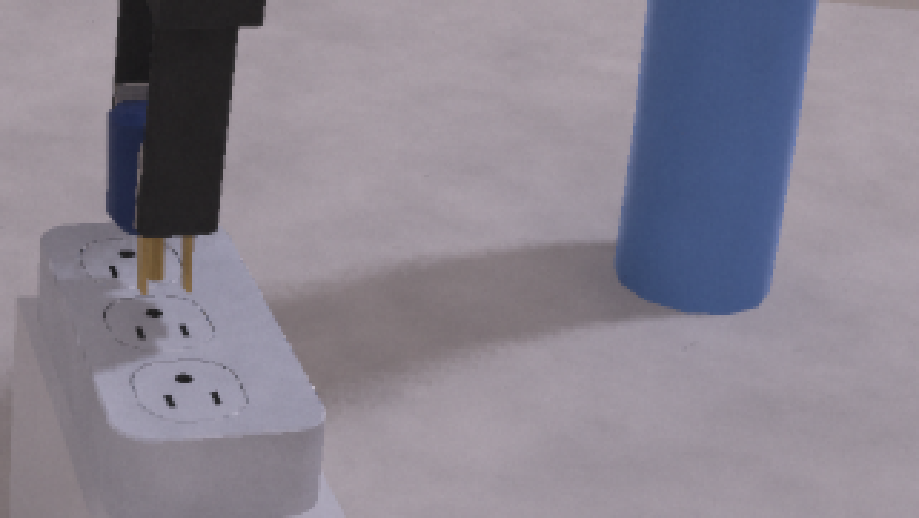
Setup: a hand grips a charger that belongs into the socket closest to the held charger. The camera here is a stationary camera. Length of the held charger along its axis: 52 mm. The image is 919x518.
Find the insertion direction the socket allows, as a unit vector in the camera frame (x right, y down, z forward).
[-0.05, 0.92, 0.40]
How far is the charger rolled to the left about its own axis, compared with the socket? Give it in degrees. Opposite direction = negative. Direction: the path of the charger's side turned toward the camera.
0.0
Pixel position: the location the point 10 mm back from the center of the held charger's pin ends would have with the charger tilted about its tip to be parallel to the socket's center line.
x=162, y=254
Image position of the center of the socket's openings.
x=158, y=322
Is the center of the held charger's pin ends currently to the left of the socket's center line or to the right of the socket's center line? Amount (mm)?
0 mm
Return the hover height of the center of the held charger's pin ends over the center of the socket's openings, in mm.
12 mm
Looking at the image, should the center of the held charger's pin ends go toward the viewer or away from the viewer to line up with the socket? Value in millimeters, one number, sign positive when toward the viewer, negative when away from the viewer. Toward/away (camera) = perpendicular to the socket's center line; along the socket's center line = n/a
0
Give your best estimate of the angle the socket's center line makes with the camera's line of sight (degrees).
61.5°
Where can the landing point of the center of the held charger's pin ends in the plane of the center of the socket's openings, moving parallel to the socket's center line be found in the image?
x=158, y=323
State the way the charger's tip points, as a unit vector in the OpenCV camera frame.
[-0.02, 0.98, 0.22]
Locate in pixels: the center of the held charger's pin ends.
x=160, y=285
